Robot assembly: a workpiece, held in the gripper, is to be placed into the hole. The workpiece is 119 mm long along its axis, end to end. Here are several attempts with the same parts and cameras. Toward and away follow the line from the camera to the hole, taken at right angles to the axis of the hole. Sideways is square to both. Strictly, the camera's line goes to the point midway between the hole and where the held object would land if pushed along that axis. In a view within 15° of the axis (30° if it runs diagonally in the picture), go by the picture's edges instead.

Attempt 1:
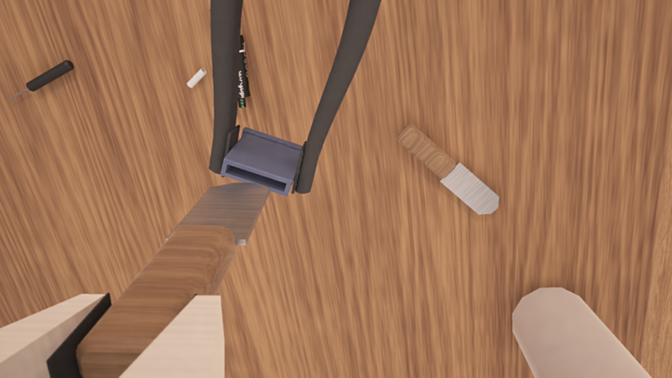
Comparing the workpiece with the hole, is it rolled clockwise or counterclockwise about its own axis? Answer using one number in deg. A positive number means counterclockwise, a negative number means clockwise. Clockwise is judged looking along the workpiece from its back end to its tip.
18.0

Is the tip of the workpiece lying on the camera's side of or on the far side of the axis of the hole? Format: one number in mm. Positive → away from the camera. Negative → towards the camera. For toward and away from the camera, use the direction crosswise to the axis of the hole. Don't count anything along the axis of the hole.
2.2

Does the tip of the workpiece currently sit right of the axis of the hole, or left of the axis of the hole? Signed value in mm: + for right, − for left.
-3.3

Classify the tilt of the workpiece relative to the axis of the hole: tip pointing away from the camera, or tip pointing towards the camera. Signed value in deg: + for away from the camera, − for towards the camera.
7.4

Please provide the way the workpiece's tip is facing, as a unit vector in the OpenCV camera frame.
[0.01, -0.32, 0.95]

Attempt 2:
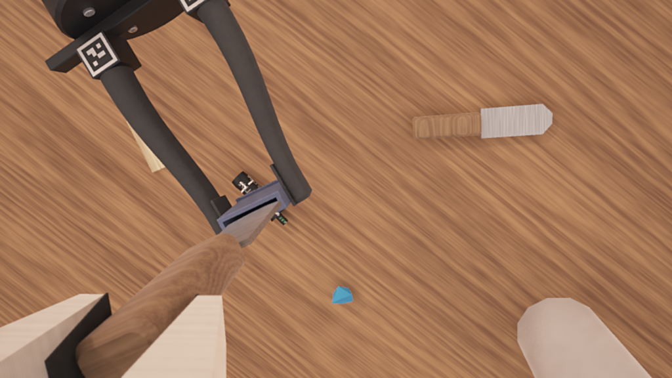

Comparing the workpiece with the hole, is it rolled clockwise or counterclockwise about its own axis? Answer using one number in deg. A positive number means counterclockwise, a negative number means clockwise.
0.6

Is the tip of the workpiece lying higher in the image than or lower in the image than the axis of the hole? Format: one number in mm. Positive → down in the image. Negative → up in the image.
-2.4

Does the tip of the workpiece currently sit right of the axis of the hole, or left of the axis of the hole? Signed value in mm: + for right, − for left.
4.3

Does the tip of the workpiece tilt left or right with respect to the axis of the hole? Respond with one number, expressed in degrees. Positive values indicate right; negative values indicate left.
0.0

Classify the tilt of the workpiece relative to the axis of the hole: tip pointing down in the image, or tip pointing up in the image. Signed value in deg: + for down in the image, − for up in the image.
0.0

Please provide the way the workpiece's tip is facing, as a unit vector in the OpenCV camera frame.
[0.07, -0.20, 0.98]

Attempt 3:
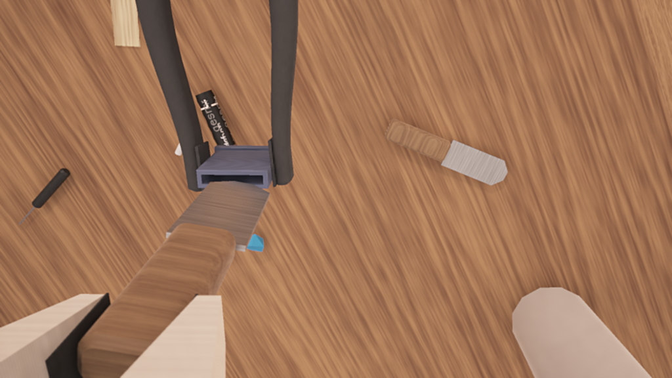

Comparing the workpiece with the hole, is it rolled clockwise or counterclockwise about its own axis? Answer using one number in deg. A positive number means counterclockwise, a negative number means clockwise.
-10.3

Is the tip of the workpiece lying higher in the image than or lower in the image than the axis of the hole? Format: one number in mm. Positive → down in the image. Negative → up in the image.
0.4

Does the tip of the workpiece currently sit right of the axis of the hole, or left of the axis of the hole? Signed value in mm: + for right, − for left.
6.3

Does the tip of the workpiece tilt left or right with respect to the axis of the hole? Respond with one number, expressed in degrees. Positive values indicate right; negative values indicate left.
0.0

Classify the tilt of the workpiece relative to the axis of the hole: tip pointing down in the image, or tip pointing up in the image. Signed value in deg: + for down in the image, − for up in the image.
0.0

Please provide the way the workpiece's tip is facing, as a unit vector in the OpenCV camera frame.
[0.01, -0.32, 0.95]

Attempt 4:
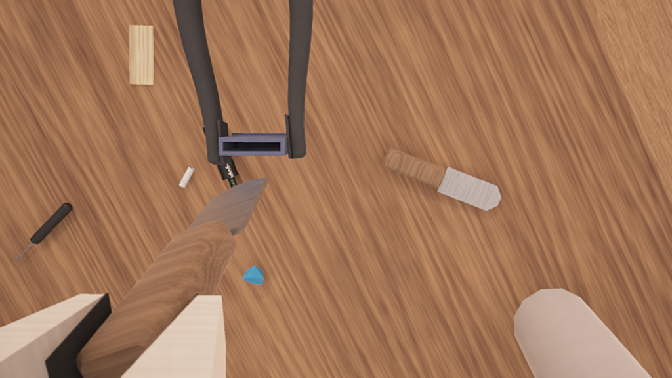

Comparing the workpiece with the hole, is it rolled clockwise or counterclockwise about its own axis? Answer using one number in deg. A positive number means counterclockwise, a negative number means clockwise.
21.7

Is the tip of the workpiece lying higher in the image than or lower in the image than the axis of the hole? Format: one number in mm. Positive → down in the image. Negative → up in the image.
15.6

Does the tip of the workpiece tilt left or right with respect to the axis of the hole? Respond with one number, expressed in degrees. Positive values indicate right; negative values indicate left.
1.5

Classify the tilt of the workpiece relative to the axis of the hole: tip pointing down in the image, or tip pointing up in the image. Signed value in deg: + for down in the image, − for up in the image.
-11.1

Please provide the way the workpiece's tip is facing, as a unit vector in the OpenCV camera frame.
[0.01, -0.32, 0.95]

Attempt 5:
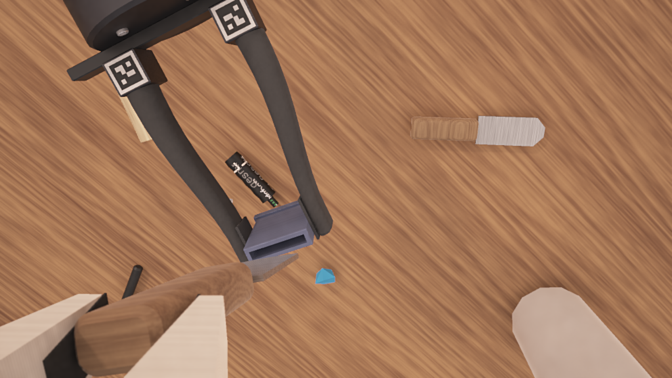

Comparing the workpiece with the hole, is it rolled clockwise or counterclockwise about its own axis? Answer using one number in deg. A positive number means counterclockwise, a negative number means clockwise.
-8.4

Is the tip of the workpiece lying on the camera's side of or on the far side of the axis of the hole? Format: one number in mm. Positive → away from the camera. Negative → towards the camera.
0.1

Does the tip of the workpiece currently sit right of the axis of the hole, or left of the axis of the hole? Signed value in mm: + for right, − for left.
0.1

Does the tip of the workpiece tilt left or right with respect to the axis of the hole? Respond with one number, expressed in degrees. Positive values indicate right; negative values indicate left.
12.8

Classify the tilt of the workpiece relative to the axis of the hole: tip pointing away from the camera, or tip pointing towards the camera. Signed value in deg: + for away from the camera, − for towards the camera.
16.8

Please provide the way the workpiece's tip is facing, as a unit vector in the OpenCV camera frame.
[0.14, 0.01, 0.99]
